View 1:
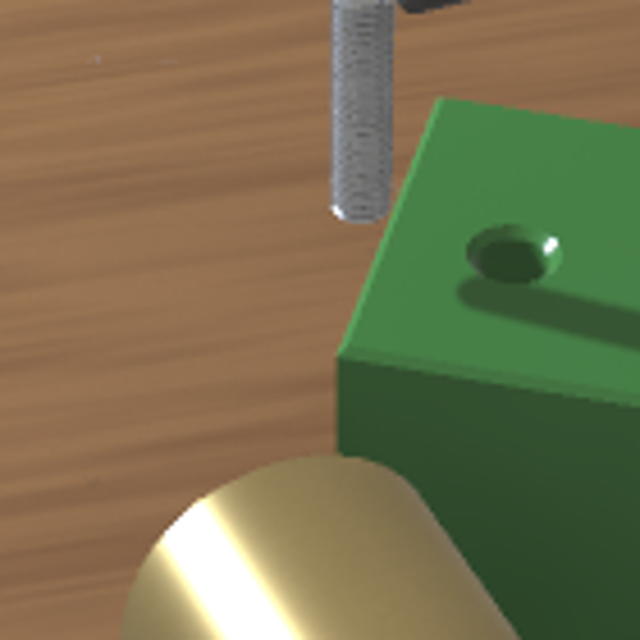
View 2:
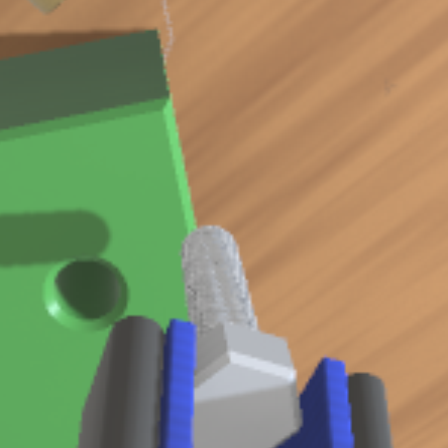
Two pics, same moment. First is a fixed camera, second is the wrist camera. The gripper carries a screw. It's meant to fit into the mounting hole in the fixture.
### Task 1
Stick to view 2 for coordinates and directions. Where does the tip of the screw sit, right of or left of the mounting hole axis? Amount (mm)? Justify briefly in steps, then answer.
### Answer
Leading end at (208, 251), mounting hole at (86, 294)
Gap along the axis ≈ 6.7 mm
Pushed straight in, it lands at (203, 227)
Its miss has a component of 121.9 px right
Scale that way ≈ 9.12 px/mm
Offset = 121.9 / 9.12 = 13.4 mm
Final answer: Right, 13.4 mm

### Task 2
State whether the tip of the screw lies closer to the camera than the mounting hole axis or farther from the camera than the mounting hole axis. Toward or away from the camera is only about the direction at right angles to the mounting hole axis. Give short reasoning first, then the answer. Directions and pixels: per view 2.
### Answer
View 2: leading end at (208, 251), mounting hole at (86, 294)
View 1: leading end at (361, 206), mounting hole at (513, 253)
Let g be the gap along the axis, d the offset away from view 2's camera, and s the offset to the right in view 2
s ≈ 13.4 mm
In view 2 it looks -5.2 mm out along the axis: 0.43 g + 0.9 d - 0.12 s = -5.2
In view 1 it looks 3.9 mm out along the axis: 0.79 g + 0.57 d + 0.2 s = 3.9
Solving: g = 6.8 mm, d = -7.2 mm
Final answer: Closer
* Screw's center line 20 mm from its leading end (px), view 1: (363, 34)
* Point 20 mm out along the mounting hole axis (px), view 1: (520, 85)
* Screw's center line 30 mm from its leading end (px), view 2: (237, 400)
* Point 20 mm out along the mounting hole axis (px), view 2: (82, 384)
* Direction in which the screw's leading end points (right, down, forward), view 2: [-0.09, -0.58, 0.81]
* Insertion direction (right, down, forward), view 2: [-0.10, -0.58, 0.81]
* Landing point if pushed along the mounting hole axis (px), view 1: (360, 261)
